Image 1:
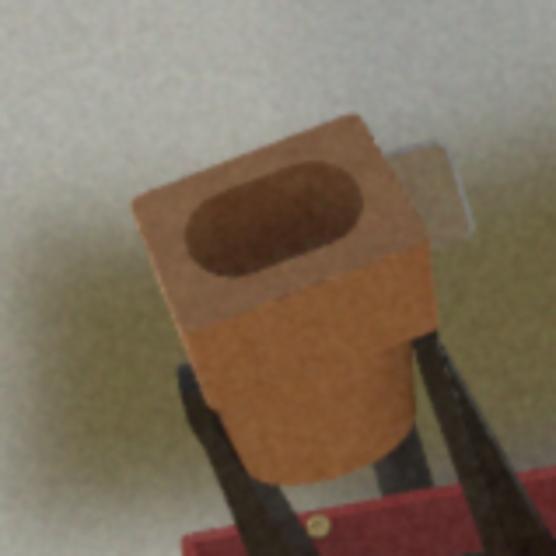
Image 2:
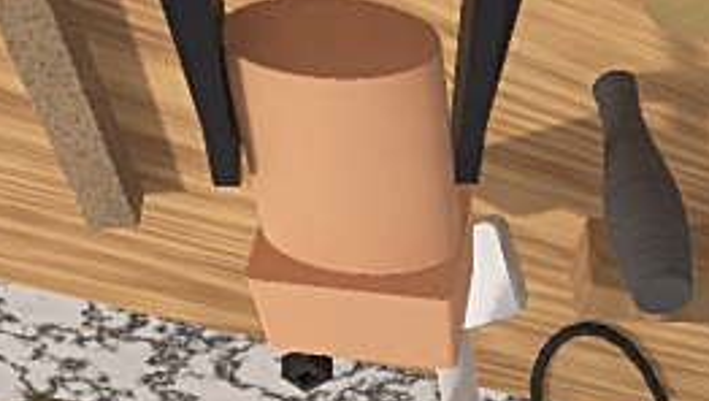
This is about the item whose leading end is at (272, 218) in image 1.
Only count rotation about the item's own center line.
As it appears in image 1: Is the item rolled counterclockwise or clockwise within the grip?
Counterclockwise
